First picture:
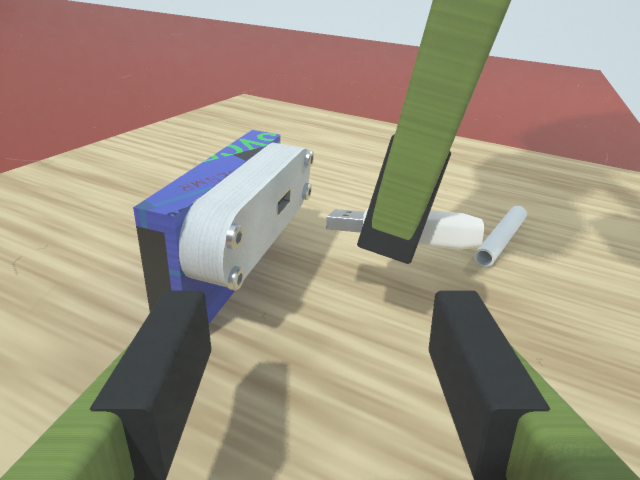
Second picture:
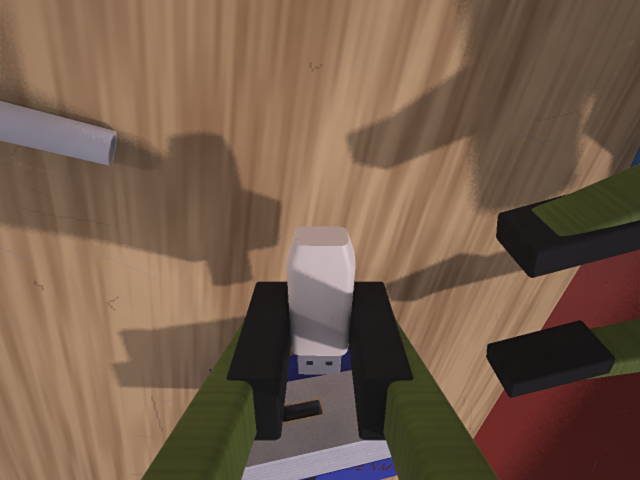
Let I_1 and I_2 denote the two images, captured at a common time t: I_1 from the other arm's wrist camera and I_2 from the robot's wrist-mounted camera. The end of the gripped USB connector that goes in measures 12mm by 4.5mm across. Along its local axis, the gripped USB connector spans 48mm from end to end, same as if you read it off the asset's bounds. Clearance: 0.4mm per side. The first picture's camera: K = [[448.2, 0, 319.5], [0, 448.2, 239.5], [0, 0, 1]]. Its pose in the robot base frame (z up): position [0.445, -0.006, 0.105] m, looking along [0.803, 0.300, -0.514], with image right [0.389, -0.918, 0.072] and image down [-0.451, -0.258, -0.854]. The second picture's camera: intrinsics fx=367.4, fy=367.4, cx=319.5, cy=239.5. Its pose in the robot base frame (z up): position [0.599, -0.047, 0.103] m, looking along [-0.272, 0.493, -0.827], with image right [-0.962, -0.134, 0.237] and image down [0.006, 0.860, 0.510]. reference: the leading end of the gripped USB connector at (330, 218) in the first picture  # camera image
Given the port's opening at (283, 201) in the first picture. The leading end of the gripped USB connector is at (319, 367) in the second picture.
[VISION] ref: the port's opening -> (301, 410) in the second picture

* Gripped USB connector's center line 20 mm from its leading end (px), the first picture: (390, 224)
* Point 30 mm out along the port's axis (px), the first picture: (366, 218)
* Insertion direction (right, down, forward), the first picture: [-0.95, -0.21, 0.21]
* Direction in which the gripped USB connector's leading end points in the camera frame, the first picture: [-0.97, -0.10, 0.23]
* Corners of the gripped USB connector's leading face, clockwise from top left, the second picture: (298, 360), (339, 361), (340, 375), (298, 374)
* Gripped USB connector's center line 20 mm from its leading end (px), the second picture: (319, 322)
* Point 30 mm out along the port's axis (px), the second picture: (302, 342)
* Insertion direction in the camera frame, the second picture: [-0.03, 0.85, 0.52]
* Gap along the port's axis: 19 mm
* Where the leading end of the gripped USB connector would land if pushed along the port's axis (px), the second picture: (317, 407)
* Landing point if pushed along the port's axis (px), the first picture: (278, 208)
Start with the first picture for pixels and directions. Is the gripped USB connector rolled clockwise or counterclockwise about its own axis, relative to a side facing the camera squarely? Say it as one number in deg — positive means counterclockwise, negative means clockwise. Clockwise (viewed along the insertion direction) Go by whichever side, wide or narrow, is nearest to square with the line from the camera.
+14
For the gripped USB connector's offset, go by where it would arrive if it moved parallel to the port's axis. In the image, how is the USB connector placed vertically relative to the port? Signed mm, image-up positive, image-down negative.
-2 mm
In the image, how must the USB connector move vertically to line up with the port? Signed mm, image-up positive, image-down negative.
+2 mm
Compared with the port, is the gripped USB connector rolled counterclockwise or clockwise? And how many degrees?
14° clockwise
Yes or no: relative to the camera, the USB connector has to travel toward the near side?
No
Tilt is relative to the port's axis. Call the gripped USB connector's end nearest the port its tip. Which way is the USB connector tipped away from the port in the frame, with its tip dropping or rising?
dropping
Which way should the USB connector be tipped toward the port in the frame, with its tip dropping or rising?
rising
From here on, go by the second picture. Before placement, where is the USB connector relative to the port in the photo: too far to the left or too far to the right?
It's too far to the right.
